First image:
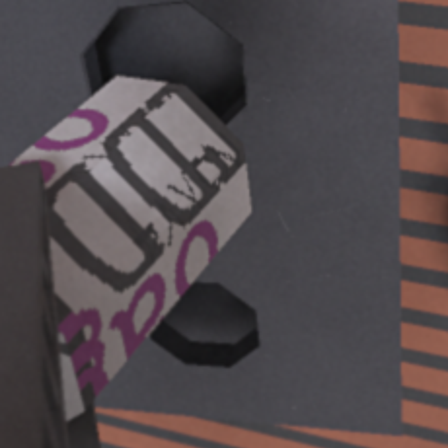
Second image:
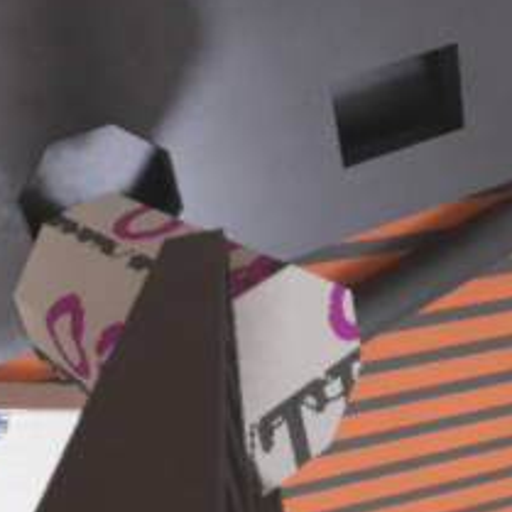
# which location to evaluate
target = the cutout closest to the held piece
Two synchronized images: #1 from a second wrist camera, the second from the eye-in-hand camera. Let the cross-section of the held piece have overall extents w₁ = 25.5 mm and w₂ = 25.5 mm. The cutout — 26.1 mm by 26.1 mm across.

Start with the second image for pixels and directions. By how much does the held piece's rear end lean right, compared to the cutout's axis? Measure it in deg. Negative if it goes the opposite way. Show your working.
Tip at x=102, y=284
30 mm back along its center line: x=230, y=357
If it were straight, that would be at x=151, y=401
The difference has a component of 90.7 px right
At about 8.67 px/mm, that's 90.7 / 8.67 = 10.5 mm
Its rear end leans asin(10.5 / 30) = 20° that way, so its tip points left
Answer: 20
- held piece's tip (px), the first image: x=163, y=161
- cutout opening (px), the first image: x=163, y=80
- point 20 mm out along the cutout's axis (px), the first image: x=137, y=142
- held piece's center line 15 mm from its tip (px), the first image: x=103, y=221
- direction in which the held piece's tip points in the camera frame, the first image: [0.61, -0.51, 0.61]
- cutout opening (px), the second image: x=102, y=204
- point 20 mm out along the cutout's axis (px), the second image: x=127, y=252
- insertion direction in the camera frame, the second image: [-0.31, -0.38, 0.87]
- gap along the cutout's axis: 26.2 mm
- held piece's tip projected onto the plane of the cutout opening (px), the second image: x=74, y=216
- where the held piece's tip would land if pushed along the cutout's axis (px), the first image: x=194, y=77
